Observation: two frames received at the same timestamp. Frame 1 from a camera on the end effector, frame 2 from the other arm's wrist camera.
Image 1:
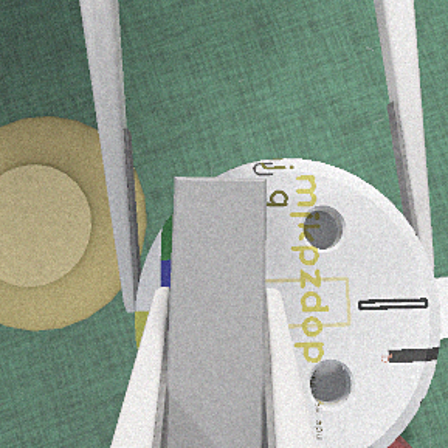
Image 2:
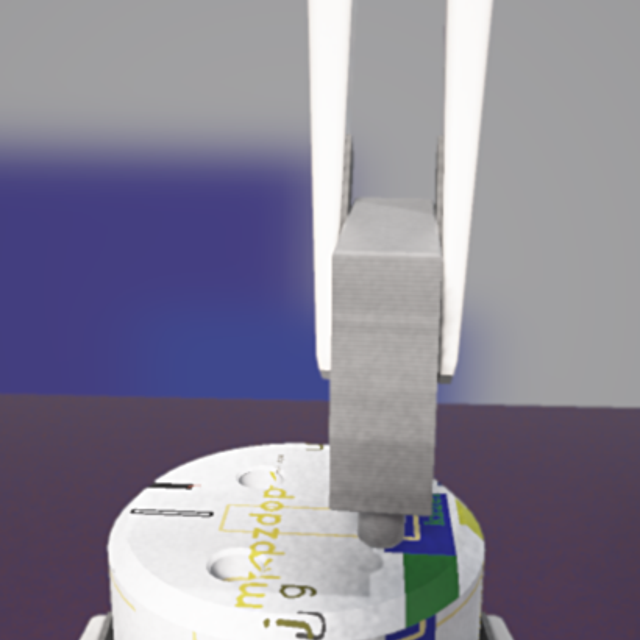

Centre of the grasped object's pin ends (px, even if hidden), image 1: (217, 322)
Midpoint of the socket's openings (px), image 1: (327, 305)
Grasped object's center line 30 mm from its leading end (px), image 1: (216, 338)
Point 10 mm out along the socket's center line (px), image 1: (334, 308)
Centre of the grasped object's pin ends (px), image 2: (383, 493)
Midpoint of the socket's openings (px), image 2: (250, 516)
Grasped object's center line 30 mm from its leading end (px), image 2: (389, 277)
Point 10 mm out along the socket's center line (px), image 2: (249, 448)
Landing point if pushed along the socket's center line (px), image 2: (382, 515)
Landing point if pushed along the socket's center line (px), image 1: (217, 321)
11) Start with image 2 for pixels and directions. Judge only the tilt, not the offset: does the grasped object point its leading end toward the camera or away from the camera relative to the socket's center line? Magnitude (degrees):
0.0°
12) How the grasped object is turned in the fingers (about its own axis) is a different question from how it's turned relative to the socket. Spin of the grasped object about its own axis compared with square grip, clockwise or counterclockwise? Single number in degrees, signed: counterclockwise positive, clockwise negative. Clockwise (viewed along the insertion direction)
0.0
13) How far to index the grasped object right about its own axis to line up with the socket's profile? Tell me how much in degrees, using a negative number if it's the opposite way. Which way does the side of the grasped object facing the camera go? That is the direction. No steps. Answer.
2.4
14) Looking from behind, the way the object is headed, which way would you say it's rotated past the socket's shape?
Clockwise.
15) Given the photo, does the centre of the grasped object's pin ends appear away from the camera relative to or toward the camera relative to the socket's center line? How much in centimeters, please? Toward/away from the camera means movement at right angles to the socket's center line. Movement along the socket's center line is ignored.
Away, 0.1 cm
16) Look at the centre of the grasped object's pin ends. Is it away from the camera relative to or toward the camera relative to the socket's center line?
Away
